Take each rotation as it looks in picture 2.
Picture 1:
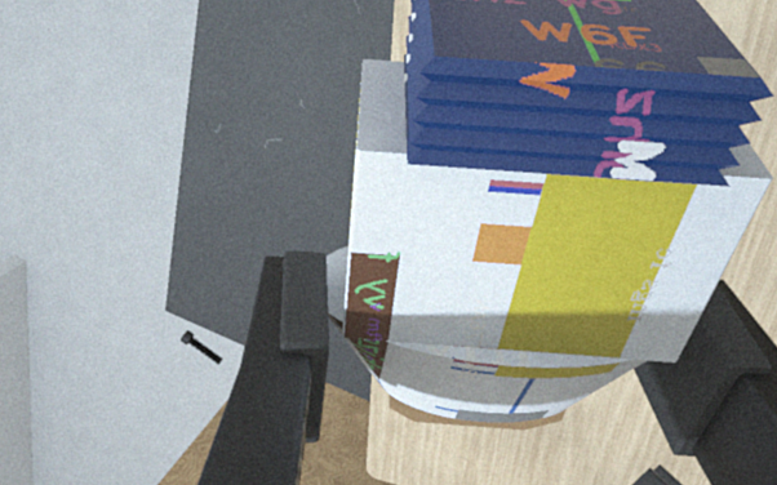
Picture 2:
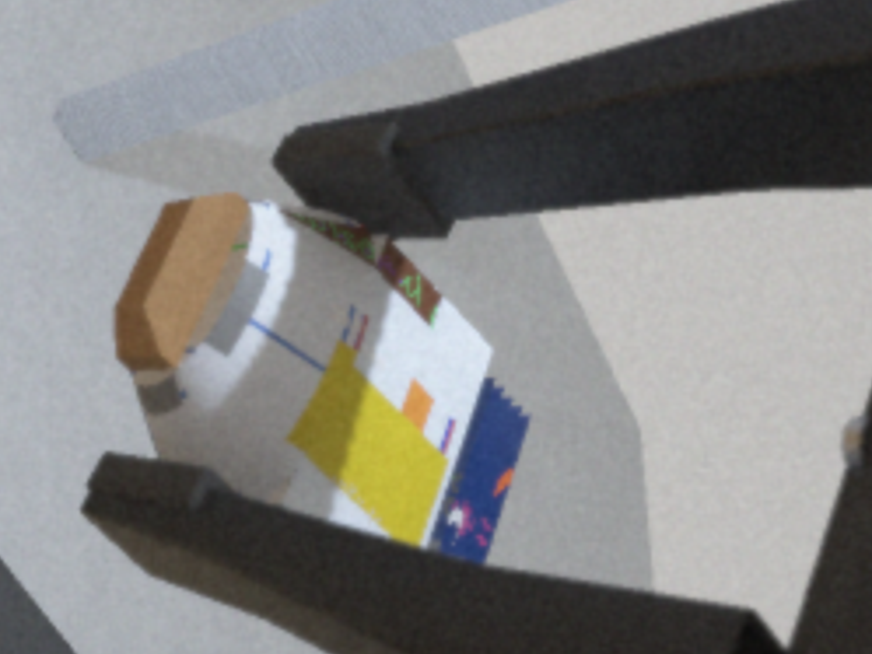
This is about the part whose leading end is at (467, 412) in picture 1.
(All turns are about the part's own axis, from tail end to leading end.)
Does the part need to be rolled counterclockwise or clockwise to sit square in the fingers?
Clockwise
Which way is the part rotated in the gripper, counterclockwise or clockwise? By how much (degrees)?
Counterclockwise, 4.5 degrees
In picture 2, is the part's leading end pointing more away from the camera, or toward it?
Toward
